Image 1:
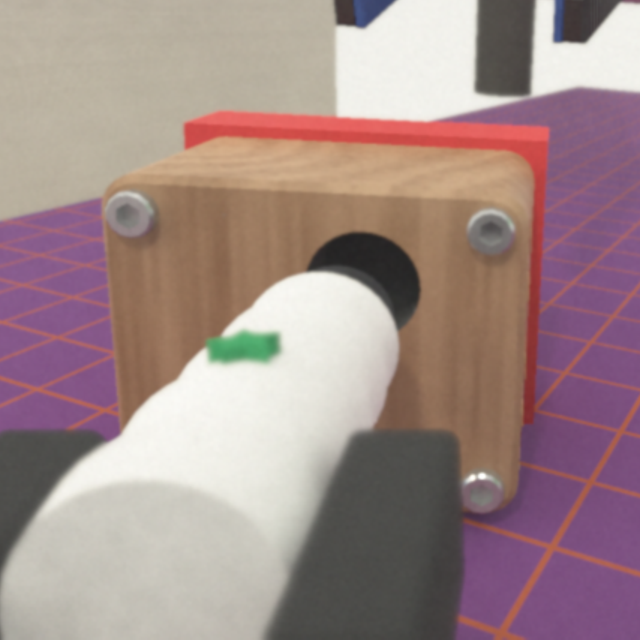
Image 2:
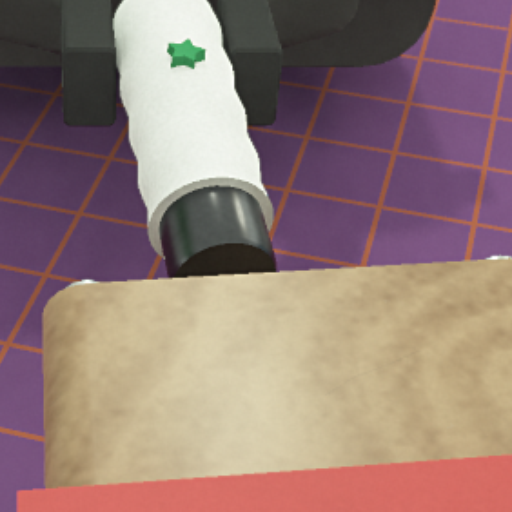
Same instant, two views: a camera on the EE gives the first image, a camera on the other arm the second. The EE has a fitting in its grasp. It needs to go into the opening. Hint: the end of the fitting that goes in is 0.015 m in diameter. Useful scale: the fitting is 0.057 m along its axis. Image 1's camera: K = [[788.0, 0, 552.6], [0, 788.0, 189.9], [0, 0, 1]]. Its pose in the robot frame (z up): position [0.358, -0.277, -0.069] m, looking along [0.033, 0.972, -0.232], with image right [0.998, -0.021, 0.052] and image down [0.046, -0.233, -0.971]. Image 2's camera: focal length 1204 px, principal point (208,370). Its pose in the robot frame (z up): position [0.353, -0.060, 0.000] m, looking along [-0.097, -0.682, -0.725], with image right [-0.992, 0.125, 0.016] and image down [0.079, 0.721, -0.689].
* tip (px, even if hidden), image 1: (337,321)
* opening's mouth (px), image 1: (362,287)
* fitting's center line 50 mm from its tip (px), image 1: (193,544)
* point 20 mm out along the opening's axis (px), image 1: (325,344)
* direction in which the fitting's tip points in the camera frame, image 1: [-0.08, -0.14, 0.99]
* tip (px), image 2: (224,279)
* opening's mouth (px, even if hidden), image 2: (237,356)
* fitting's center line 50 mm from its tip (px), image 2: (169,51)
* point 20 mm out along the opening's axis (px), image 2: (219,254)
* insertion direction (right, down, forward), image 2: [0.11, 0.72, -0.68]
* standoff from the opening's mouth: 14.1 mm
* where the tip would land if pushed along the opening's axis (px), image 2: (237,353)
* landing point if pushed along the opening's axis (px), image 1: (363,283)

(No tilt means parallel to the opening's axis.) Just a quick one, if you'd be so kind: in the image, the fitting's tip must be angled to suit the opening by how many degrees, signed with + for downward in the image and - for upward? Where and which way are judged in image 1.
-6°

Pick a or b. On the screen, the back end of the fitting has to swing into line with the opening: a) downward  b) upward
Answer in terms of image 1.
a

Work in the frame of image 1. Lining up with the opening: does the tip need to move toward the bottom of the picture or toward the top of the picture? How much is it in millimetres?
down, 0.6 mm

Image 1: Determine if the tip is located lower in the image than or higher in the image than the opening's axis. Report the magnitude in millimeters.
higher, 0.6 mm

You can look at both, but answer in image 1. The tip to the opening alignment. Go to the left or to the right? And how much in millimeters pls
left, 0.1 mm

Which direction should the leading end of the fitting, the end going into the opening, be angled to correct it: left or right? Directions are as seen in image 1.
right
